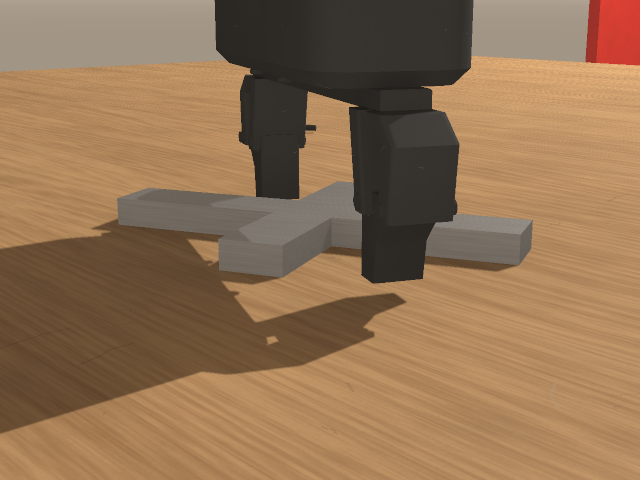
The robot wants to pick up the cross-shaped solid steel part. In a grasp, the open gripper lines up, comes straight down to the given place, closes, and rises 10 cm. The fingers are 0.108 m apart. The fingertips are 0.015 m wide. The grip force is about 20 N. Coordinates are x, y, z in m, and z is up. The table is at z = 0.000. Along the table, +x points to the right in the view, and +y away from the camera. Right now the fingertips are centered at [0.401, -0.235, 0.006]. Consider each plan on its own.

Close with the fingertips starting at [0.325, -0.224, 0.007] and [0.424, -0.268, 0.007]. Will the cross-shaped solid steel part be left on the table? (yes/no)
no

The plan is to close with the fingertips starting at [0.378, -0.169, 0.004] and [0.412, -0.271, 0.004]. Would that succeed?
Yes

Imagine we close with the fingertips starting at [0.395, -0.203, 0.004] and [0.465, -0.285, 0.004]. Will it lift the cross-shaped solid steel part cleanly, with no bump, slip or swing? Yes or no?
No

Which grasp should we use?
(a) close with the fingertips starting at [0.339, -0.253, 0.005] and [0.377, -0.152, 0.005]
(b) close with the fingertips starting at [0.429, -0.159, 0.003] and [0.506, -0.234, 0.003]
(a)

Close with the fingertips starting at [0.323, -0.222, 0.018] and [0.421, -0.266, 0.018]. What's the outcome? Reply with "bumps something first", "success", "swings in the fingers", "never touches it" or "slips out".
never touches it

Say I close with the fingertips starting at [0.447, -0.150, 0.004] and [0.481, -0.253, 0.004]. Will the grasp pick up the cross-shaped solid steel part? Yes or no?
No

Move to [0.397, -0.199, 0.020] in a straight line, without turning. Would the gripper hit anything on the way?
No.
